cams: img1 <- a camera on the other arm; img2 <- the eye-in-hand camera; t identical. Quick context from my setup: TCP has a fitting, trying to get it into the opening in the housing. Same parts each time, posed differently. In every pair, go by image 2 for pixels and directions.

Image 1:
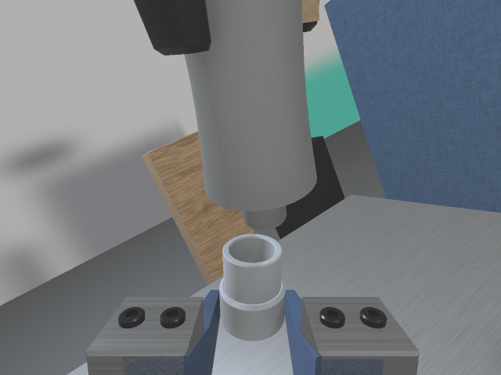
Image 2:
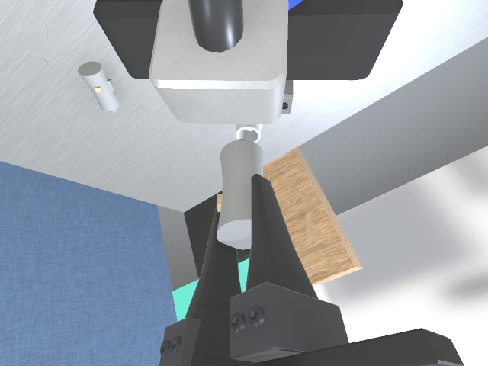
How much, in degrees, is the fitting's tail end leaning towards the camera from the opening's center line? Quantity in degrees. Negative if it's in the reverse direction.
10
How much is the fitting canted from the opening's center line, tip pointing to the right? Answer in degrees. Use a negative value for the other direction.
-6
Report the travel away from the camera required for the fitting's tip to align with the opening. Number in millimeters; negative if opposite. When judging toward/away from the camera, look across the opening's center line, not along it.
3
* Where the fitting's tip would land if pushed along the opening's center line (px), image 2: [243, 132]
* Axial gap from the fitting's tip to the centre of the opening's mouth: 12 mm

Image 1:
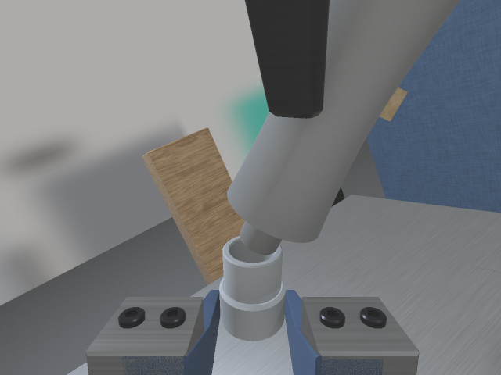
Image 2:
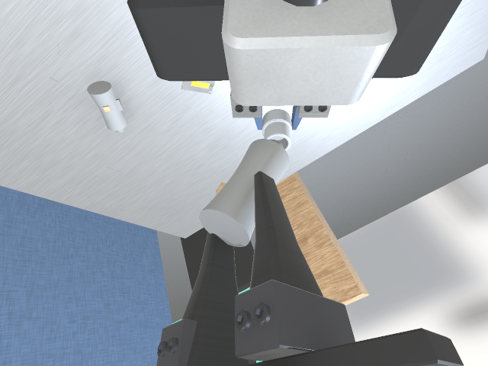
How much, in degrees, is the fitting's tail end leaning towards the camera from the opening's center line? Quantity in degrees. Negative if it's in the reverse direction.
6
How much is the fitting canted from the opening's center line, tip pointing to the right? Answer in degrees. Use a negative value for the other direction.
22
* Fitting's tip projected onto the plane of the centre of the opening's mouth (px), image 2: [275, 144]
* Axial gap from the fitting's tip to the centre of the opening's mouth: 2 mm

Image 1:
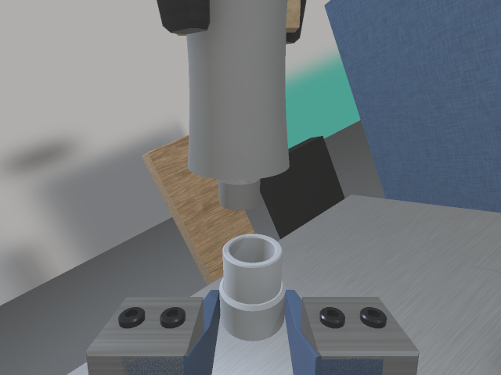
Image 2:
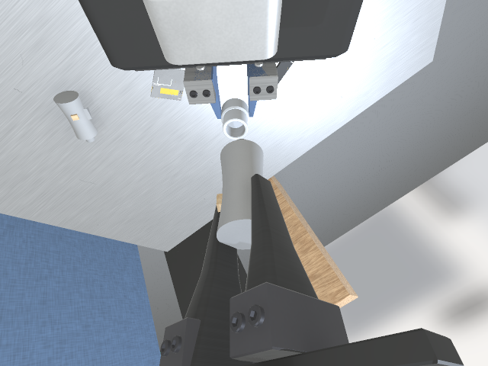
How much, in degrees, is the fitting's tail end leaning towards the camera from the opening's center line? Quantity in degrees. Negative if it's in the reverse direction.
0
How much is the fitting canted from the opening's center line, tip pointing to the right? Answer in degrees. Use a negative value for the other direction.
0
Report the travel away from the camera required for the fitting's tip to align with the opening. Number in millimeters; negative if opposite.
-3
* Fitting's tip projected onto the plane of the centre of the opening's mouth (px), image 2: [241, 133]
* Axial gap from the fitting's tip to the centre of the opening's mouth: 14 mm
